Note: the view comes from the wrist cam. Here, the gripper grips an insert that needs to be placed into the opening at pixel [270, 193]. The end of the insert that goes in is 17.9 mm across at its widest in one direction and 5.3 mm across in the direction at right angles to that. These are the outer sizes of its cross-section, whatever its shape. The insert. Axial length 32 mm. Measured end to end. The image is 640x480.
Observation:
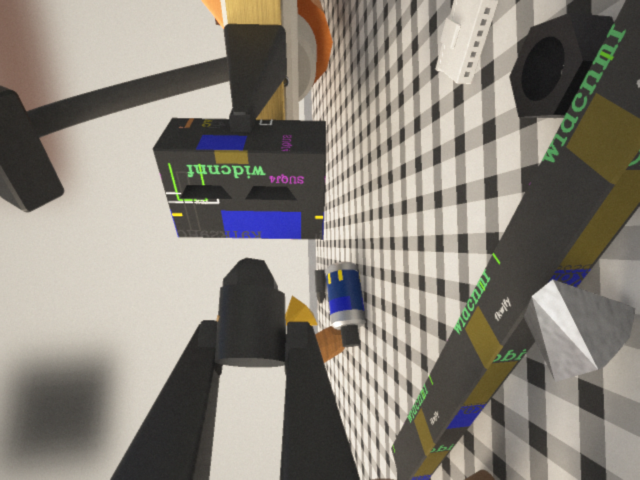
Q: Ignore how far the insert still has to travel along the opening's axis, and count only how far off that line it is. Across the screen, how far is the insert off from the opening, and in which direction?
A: 1.6 mm to the left
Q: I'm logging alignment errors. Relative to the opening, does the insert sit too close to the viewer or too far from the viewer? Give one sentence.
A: It sits too far from the viewer.
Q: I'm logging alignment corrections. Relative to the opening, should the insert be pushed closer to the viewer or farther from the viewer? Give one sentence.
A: It should be pushed closer to the viewer.
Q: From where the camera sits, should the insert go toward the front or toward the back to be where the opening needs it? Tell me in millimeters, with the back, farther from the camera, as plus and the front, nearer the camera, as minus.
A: -9.3 mm
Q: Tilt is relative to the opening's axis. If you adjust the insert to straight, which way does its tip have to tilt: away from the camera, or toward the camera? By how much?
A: Away from the camera, 15 degrees
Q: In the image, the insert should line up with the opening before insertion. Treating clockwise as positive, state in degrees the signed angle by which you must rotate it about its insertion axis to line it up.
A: -23°
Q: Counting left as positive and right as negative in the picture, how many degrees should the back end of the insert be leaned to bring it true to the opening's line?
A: 7°
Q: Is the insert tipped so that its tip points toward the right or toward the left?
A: Its tip points toward the left.
